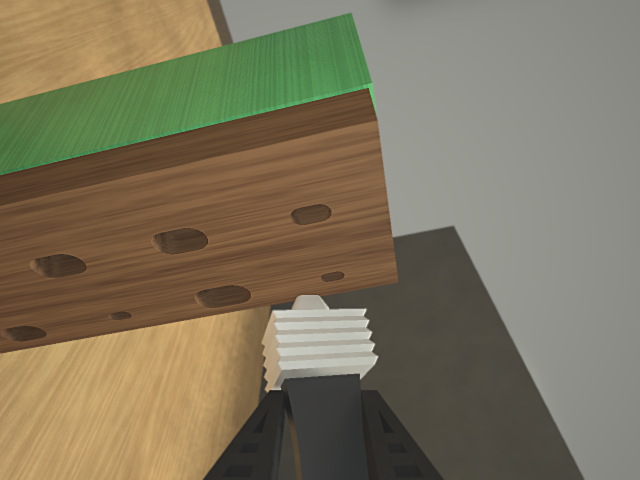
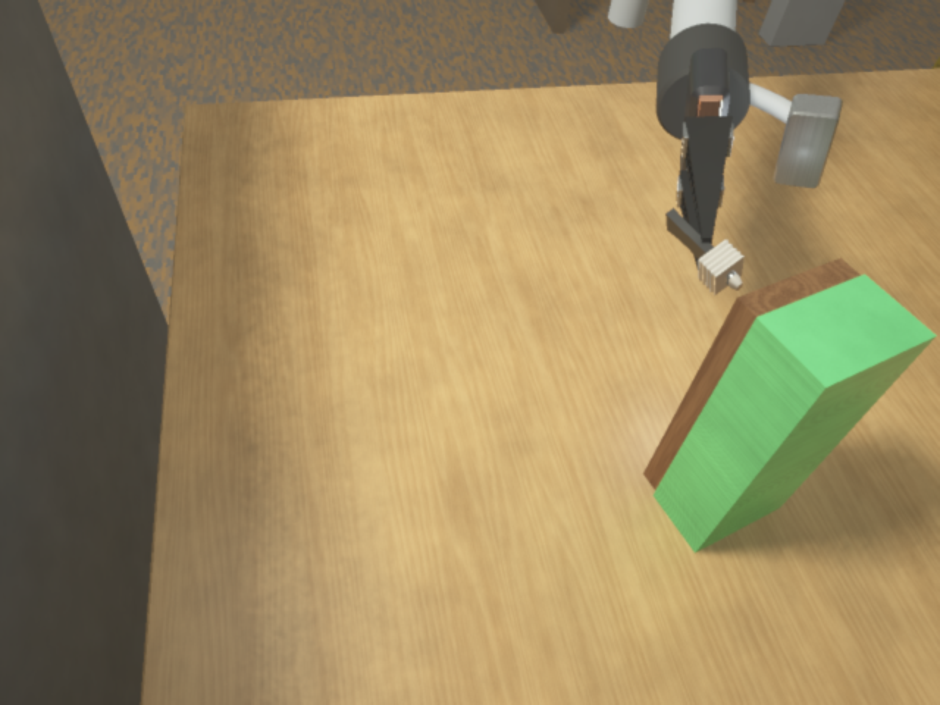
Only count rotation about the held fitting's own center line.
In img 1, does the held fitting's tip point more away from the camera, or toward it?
away
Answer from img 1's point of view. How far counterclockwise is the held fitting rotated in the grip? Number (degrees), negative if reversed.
-15.0
